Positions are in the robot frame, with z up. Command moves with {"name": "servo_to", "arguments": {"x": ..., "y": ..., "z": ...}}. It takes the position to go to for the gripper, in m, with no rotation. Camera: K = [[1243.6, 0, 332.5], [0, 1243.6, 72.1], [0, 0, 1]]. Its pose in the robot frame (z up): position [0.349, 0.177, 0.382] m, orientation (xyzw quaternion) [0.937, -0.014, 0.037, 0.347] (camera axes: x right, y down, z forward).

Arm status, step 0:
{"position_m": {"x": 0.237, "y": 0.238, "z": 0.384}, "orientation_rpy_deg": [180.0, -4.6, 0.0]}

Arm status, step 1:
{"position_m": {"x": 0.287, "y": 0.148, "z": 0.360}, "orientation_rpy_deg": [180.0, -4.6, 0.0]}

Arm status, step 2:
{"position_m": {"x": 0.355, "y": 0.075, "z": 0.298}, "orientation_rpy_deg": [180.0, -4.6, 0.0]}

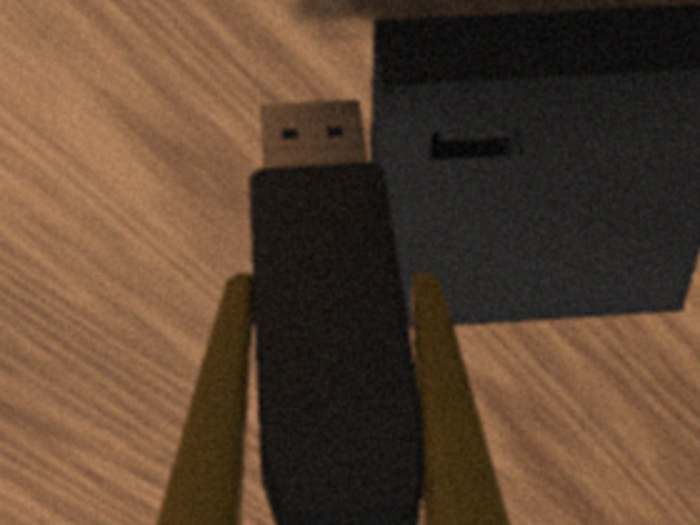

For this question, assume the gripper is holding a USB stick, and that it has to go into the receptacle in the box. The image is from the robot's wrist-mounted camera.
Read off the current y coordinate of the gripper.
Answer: 0.075
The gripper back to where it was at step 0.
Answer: {"name": "servo_to", "arguments": {"x": 0.237, "y": 0.238, "z": 0.384}}
